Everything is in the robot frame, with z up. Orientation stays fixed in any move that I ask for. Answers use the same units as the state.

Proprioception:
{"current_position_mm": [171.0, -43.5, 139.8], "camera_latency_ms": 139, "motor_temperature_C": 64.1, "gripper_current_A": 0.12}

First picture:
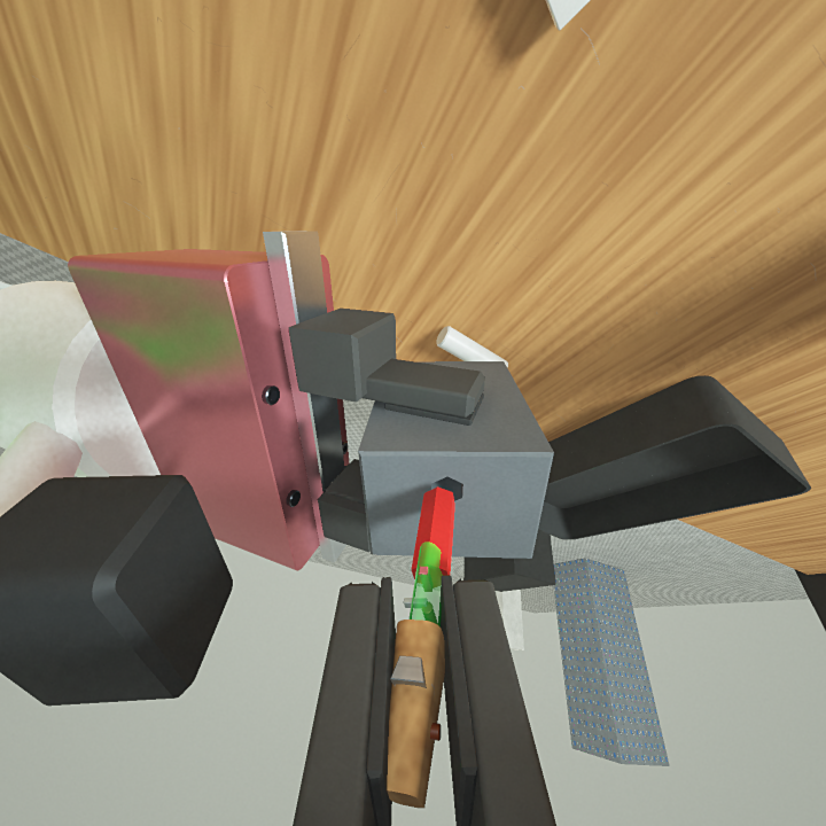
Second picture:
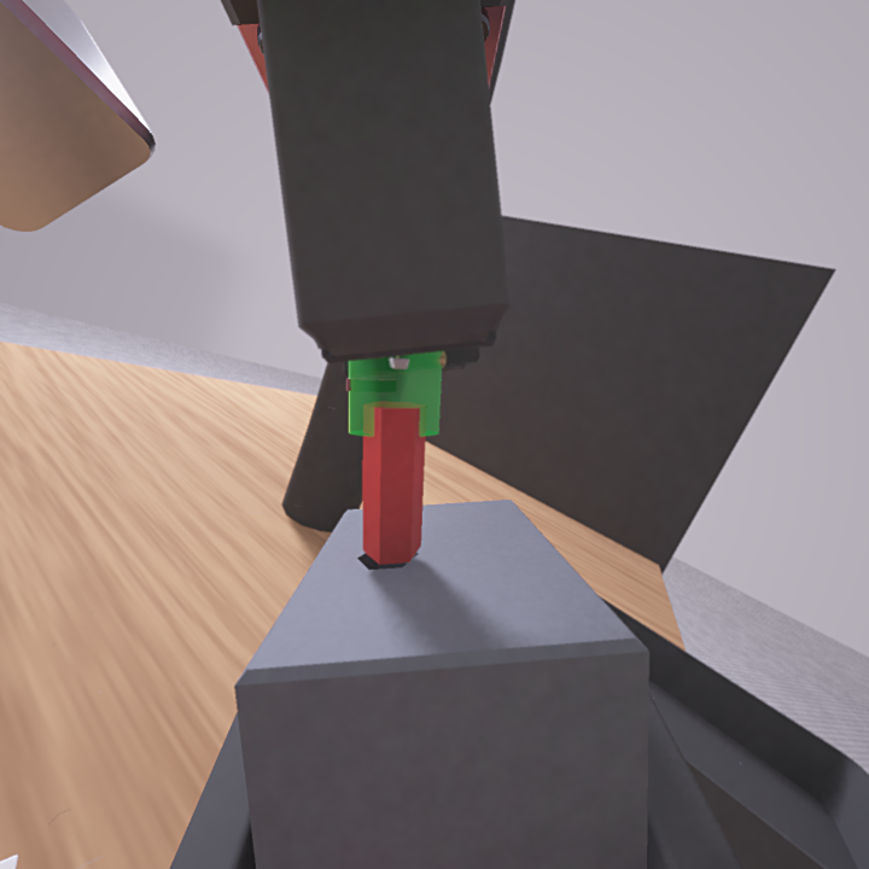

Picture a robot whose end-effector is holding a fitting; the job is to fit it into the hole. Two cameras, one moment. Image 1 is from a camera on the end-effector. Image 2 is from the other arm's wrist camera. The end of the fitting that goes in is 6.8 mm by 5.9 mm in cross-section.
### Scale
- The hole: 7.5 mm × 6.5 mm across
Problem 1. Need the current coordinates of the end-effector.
[171.0, -43.5, 139.8]
